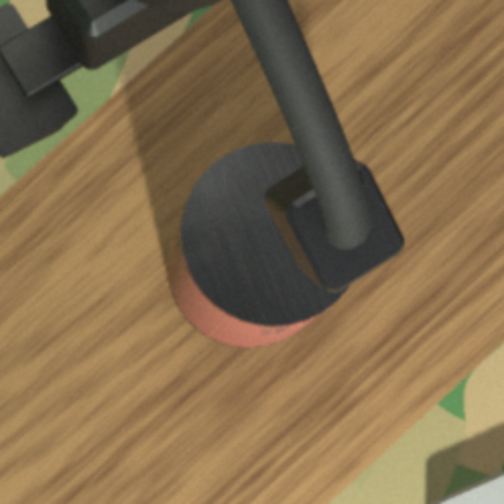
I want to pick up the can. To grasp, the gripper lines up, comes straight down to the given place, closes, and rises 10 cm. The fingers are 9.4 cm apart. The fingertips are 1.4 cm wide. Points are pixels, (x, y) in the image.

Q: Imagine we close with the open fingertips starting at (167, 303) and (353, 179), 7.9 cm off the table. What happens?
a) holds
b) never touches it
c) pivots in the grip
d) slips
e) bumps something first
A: a
